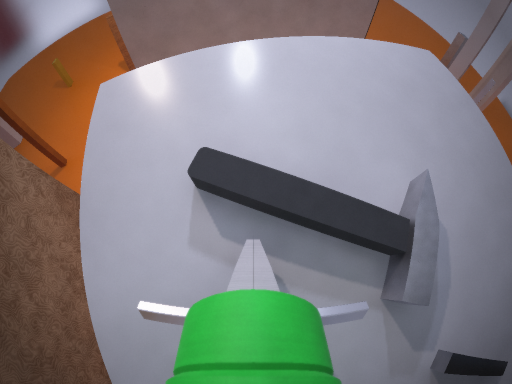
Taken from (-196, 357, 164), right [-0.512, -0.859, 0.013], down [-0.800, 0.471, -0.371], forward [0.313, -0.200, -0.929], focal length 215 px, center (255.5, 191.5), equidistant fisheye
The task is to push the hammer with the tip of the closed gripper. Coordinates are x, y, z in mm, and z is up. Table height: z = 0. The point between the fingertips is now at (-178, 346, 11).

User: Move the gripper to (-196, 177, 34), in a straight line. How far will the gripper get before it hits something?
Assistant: About 34 mm

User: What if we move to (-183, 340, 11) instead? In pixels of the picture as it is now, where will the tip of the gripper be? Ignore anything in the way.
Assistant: (265, 246)

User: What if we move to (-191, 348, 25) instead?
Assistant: (261, 260)

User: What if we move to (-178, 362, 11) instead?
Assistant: (233, 255)

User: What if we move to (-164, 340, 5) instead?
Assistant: (251, 226)

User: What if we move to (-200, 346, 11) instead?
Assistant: (268, 270)
